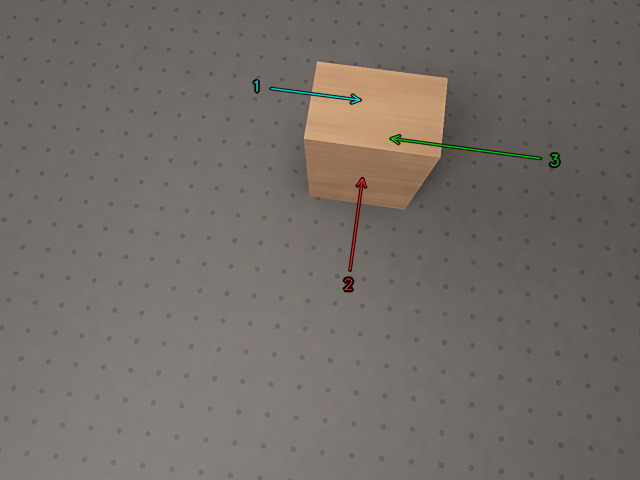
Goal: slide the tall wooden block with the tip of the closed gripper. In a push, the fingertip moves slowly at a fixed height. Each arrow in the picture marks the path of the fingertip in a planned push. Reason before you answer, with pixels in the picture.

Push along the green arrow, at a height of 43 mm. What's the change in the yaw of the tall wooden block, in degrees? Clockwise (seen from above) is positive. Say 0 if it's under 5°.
Center of mass: (367, 146)
Path: (540, 158) to (391, 138)
The line of the push goes through the center of mass.
That leaves almost no lever to turn it.
Answer: 0
